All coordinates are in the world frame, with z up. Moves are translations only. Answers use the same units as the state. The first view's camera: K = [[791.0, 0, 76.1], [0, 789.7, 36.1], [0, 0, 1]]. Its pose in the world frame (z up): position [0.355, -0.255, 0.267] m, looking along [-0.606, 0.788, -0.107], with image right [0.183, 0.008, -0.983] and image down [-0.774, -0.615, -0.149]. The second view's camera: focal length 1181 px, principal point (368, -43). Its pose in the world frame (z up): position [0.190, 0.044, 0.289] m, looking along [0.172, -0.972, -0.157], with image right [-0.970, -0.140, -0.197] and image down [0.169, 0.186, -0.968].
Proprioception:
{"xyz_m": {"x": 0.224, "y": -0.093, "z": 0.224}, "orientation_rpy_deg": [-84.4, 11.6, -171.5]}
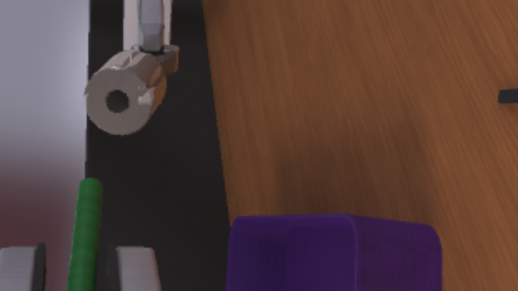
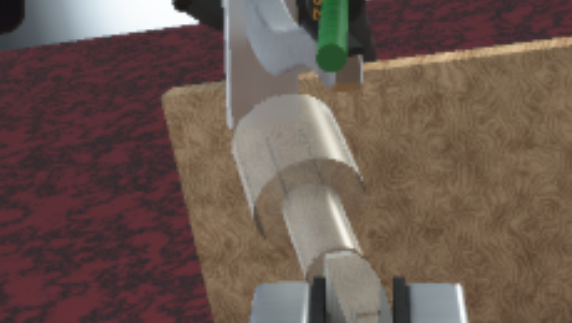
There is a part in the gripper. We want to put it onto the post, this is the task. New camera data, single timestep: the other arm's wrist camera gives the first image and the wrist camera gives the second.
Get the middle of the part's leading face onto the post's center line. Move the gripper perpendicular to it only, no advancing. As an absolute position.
{"x": 0.217, "y": -0.094, "z": 0.227}
